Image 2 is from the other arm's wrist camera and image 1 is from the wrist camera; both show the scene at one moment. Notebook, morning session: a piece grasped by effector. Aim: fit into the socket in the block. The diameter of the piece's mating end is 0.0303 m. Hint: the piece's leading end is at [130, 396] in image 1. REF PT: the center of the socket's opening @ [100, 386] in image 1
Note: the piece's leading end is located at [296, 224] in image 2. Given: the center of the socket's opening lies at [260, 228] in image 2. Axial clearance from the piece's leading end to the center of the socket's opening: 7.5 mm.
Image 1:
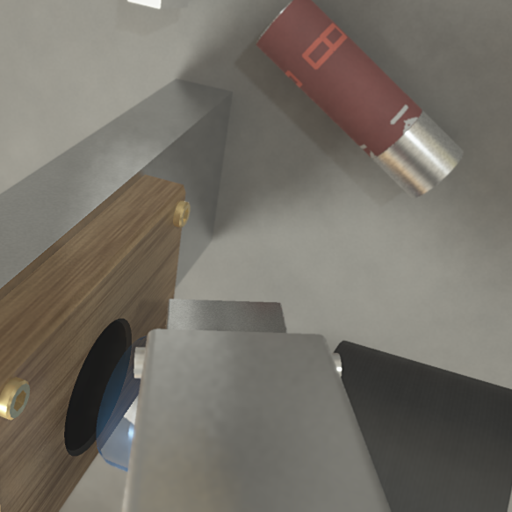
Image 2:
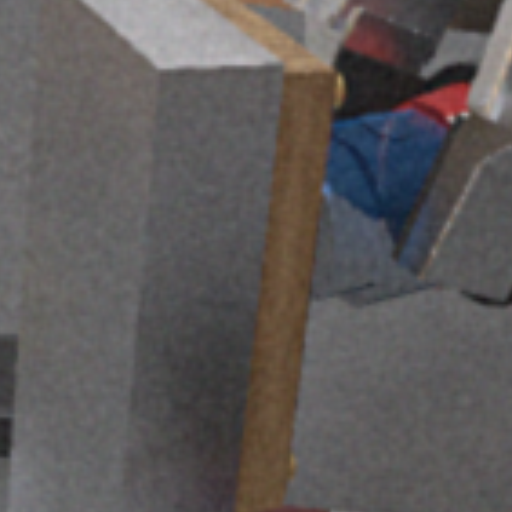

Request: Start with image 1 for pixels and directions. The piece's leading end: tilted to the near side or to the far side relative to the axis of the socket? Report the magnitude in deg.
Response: Far side, 6 degrees
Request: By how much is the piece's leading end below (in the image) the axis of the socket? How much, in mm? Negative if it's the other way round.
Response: 0.0
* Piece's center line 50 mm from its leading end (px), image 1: [347, 475]
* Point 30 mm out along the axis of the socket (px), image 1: [223, 430]
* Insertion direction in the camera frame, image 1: [-0.93, -0.27, 0.25]
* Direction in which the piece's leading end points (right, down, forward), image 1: [-0.91, -0.24, 0.35]
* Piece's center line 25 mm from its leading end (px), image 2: [404, 200]
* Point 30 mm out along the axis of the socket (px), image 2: [397, 214]
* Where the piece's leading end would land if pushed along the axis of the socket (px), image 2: [260, 228]
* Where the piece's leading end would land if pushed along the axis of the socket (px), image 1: [100, 386]
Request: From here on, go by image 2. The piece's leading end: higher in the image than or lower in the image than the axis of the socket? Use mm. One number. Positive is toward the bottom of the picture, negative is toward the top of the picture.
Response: 0.0
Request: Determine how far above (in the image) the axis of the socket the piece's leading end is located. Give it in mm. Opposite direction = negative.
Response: 0.0
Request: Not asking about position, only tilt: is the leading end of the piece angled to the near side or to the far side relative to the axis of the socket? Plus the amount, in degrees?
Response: Near side, 2 degrees
